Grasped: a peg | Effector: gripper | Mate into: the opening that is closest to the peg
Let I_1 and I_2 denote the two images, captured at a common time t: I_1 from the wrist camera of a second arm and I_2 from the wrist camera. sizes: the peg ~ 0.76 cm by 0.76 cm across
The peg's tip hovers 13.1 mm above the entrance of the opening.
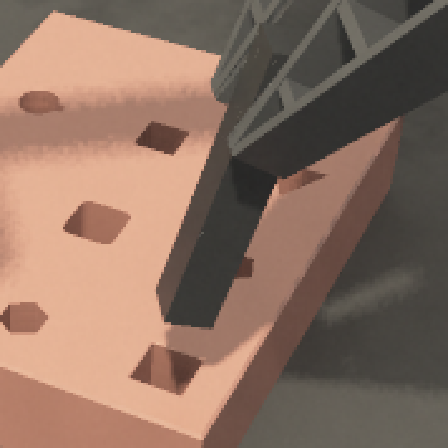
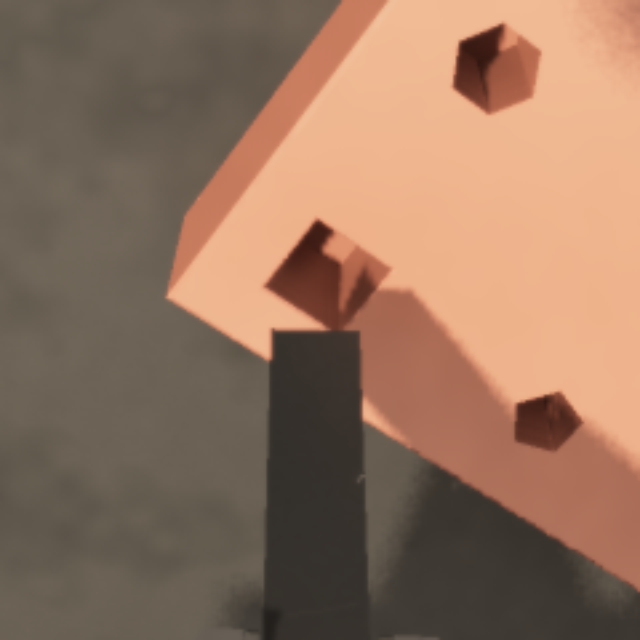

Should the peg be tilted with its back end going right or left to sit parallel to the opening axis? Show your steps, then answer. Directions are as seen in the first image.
Tip at (183, 309)
30 mm back along its center line: (253, 142)
If it were straight, that would be at (198, 143)
The difference has a component of 55.1 px right
At about 7.49 px/mm, that's 55.1 / 7.49 = 7.4 mm
Its back end leans asin(7.4 / 30) = 14° that way, so its tip points left
Answer: Left

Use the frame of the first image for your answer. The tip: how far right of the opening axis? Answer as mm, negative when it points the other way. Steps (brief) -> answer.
Tip at (183, 309), opening at (166, 368)
Gap along the axis ≈ 13.1 mm
Pushed straight in, it lands at (178, 371)
Its miss has a component of 11.4 px right
Scale that way ≈ 6.47 px/mm
Offset = 11.4 / 6.47 = 1.8 mm
Answer: 1.8

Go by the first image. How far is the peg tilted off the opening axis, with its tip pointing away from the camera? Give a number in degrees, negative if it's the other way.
-5

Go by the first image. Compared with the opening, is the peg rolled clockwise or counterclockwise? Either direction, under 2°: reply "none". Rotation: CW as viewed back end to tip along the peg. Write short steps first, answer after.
Across its tip, its midline runs from (159, 306) to (207, 312)
Matched to the opening, that would run from (161, 297) to (206, 321)
So it's rolled about 33° counterclockwise
Answer: Counterclockwise

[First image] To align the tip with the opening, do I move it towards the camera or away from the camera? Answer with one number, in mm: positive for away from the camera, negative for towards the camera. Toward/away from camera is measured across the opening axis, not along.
0.6
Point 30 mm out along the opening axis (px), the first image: (178, 216)
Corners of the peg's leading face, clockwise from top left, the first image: (155, 289), (203, 295), (212, 329), (163, 323)
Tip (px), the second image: (314, 361)
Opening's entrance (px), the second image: (328, 279)
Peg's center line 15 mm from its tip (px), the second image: (314, 491)
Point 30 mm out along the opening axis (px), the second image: (323, 451)
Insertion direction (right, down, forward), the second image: [-0.04, -0.53, 0.85]
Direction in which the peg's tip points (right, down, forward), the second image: [-0.05, -0.73, 0.68]
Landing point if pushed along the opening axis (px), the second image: (316, 293)

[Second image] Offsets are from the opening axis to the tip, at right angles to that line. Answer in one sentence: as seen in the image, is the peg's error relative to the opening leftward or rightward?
Its error is leftward.

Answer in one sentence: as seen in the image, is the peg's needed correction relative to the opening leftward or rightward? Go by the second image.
Its needed correction is rightward.
